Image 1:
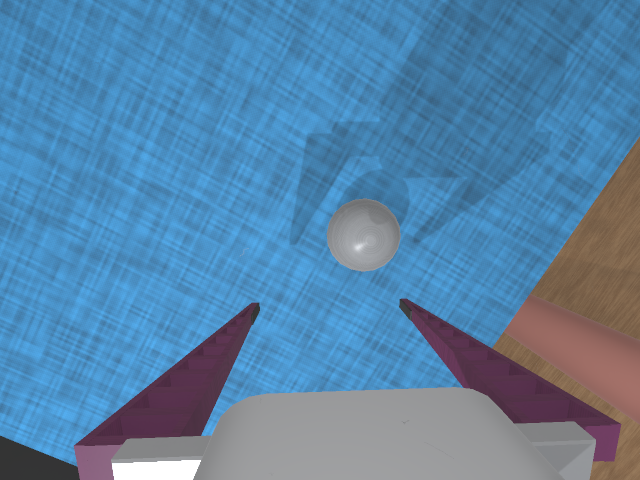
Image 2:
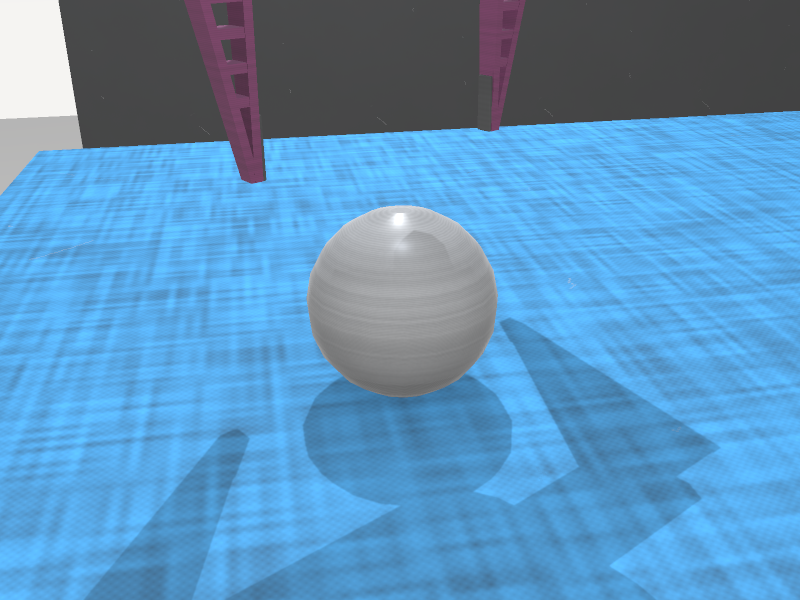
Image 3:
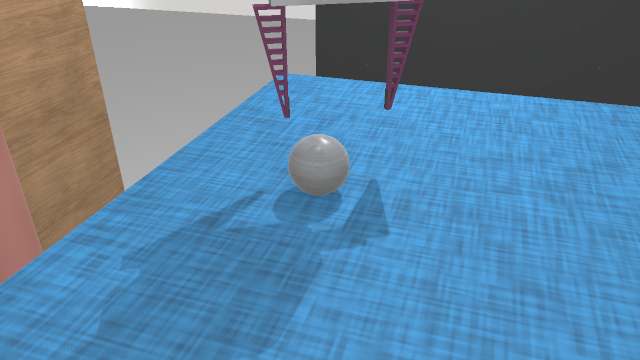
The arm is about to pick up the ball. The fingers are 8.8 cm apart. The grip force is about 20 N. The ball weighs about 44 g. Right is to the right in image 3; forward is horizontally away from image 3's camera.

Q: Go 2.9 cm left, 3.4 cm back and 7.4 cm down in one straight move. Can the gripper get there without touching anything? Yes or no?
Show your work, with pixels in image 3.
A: Path of the gripper's tip: [338, 112] to [305, 202]
Height above the table: 5.6 cm to -1.8 cm
After 6.6 cm, a finger hits the table at [265, 187].
Answer: No
